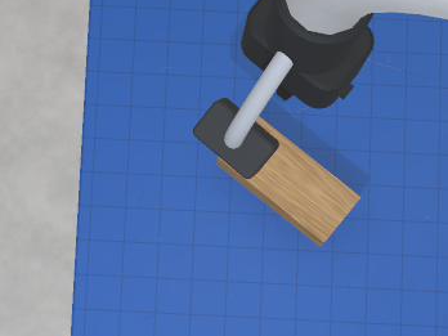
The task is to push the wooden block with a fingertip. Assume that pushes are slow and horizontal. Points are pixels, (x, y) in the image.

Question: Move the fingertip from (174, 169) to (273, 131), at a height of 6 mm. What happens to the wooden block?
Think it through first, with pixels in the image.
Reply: In the image, it goes mostly right.
The center of mass is at (287, 180).
The push's line passes above the center of mass.
Pushing right, above the center of mass, turns it clockwise.
Answer: It slides, and turns clockwise by about 30° (seen from above).
